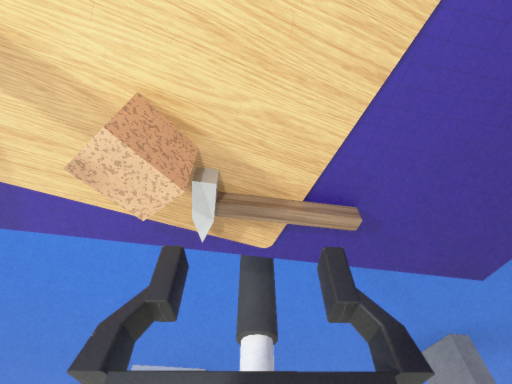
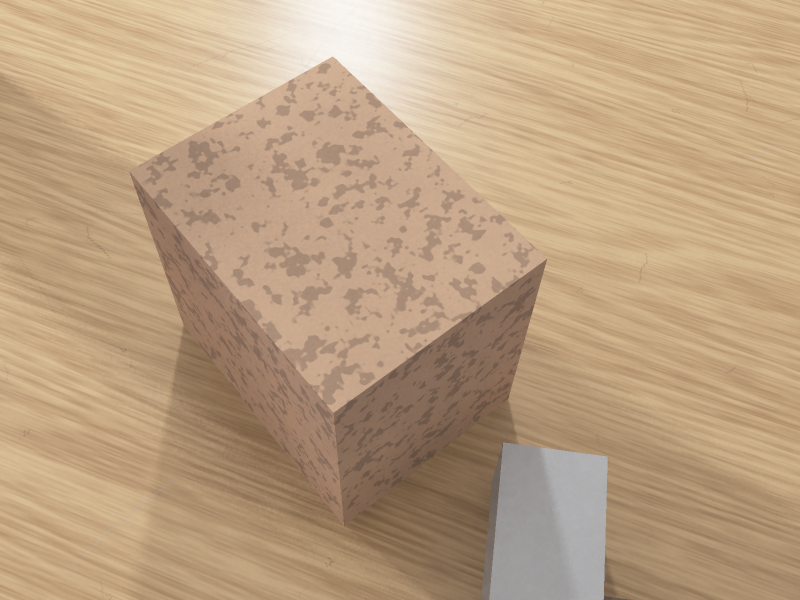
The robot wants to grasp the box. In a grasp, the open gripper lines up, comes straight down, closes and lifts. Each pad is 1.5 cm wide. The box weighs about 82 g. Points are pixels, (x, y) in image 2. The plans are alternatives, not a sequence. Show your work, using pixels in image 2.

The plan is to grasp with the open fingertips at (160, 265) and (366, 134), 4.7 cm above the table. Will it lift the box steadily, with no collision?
Way in: clear.
The fingers overlap it by 2.6 cm from their tips.
Width at the pads: 5.8 cm
Once gripped, the pads press on it head-on.
Weight: about 82 g
Center of mass: (338, 296), 3.0 cm horizontally from the middle of where it's gripped
The pads can hold that.
Answer: Yes

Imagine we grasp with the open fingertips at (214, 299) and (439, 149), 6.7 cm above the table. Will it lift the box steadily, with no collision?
Way in: clear.
The fingers overlap it by 0.5 cm from their tips.
Width at the pads: 5.8 cm
Once gripped, the pads press on it head-on.
Weight: about 82 g
Center of mass: (338, 296), 0.2 cm horizontally from the middle of where it's gripped
The pads can hold that.
Answer: Yes
